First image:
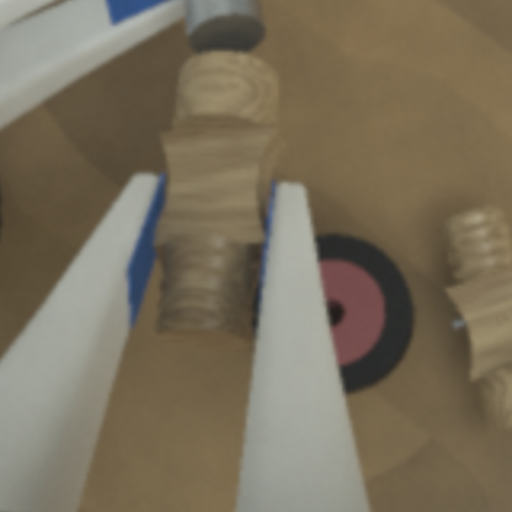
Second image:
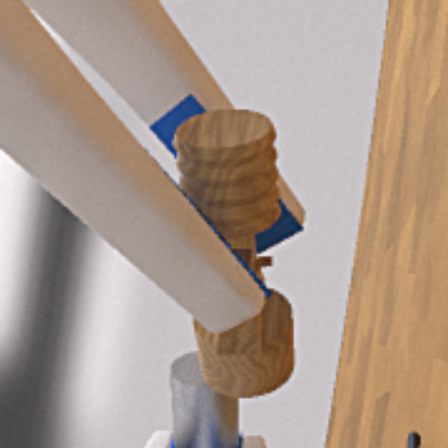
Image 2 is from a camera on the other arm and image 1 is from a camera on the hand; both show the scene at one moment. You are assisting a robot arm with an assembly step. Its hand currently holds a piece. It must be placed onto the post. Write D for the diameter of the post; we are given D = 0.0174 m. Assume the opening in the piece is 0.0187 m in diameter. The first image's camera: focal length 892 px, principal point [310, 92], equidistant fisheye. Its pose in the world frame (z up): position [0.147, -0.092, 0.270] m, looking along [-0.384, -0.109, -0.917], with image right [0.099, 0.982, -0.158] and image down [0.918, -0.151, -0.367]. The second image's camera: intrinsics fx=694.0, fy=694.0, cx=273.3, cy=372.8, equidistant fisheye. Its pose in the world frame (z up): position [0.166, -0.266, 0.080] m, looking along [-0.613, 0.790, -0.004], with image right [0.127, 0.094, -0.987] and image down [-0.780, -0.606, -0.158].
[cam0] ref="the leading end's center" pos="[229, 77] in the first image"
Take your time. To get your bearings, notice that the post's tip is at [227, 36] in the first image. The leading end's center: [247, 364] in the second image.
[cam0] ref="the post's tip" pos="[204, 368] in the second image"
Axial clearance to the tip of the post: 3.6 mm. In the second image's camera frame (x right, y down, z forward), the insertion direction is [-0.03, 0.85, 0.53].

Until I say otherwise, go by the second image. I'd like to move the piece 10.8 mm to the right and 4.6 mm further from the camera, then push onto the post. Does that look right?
Not yet. That move goes the wrong way. Swing the piece's back end 5 deg to the right and 12 deg further from the camera, pivoting on its leading end. Shift the piece 10.8 mm to the left and 4.6 mm further from the camera. Then slide it straight on.
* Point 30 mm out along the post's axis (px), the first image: [247, 156]
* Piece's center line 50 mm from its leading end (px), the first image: [207, 284]
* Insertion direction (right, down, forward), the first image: [-0.18, -0.85, 0.49]
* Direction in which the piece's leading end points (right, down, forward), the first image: [0.05, -0.86, 0.52]
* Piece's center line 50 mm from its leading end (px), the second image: [229, 182]
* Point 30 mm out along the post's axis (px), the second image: [202, 257]
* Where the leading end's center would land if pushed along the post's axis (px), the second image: [247, 377]
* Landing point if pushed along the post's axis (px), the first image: [227, 64]
